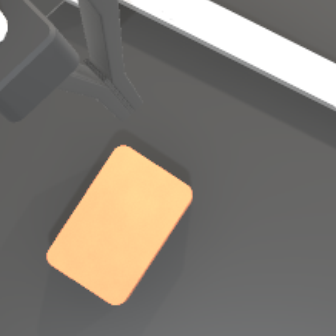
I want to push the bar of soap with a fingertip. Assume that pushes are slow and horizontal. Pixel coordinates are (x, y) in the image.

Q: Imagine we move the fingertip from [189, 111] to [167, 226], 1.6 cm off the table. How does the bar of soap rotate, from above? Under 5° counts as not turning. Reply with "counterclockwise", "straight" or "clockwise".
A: clockwise
